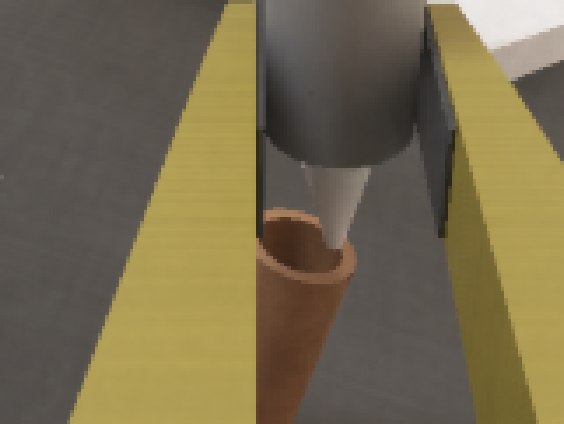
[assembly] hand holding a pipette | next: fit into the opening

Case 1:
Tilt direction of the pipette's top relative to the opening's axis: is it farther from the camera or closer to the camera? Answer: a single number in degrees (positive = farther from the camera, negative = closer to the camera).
-8

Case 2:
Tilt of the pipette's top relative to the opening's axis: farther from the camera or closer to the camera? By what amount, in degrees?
Closer, 8°

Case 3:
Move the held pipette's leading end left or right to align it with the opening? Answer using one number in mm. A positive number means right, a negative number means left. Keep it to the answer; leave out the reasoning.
-4.3

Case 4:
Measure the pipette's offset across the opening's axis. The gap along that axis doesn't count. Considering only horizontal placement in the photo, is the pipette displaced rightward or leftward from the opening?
It's displaced rightward.

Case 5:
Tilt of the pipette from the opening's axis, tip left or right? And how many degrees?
Right, 14°

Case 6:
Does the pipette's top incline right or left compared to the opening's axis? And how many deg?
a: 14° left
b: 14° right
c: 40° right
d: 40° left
a
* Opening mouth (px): [300, 245]
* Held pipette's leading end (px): [334, 244]
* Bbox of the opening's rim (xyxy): [258, 217, 342, 273]
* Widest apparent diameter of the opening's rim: 88 px
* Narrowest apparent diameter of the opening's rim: 49 px
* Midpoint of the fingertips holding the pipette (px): [338, 48]
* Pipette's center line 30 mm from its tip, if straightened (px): [403, 63]
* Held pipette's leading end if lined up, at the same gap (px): [303, 236]
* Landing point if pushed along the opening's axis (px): [330, 252]
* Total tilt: 16°
